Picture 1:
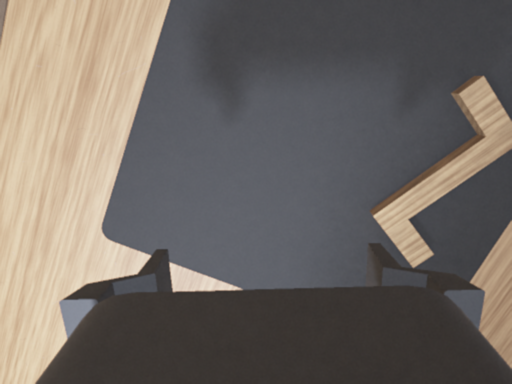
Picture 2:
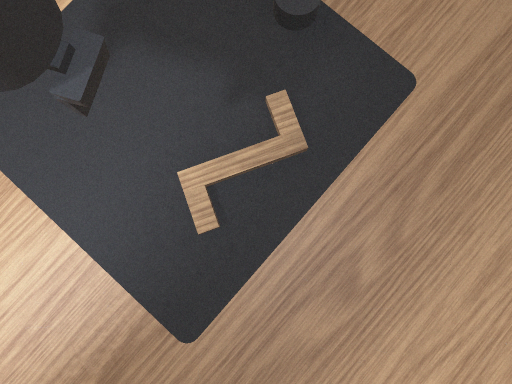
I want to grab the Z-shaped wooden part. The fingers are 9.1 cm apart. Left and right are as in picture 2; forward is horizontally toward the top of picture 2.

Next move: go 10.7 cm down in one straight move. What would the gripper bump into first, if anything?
Nothing
